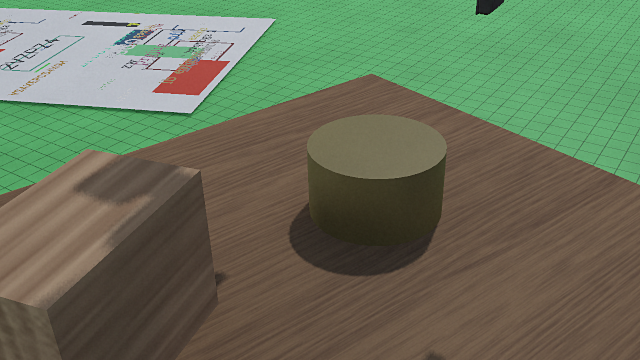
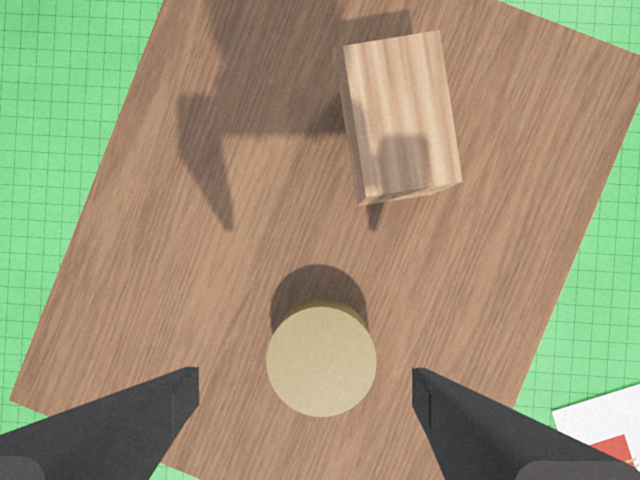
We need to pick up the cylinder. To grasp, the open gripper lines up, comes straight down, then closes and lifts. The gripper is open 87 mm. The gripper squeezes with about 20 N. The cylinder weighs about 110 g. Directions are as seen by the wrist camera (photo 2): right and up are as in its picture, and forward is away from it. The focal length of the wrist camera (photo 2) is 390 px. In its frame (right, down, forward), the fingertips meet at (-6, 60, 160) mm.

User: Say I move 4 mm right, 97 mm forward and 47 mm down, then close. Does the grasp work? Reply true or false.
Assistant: false

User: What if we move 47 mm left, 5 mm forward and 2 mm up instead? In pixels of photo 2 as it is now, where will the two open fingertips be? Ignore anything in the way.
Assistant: (92, 376) and (297, 377)

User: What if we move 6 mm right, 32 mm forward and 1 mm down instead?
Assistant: (231, 363) and (409, 363)
